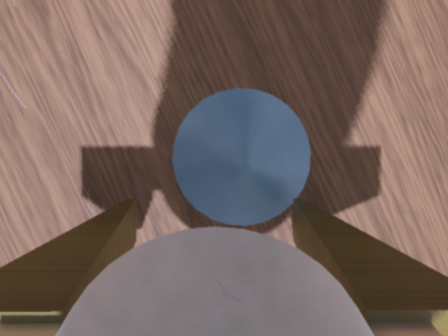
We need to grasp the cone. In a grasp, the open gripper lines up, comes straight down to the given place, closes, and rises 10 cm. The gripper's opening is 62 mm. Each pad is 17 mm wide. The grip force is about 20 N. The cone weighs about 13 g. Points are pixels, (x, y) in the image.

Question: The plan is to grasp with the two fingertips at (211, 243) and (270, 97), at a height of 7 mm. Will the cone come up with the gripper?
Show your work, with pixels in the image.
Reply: Way in: clear.
The fingers overlap it by 9 mm from their tips.
They meet a corner or a slope.
That's too steep for friction to hold.
Answer: No
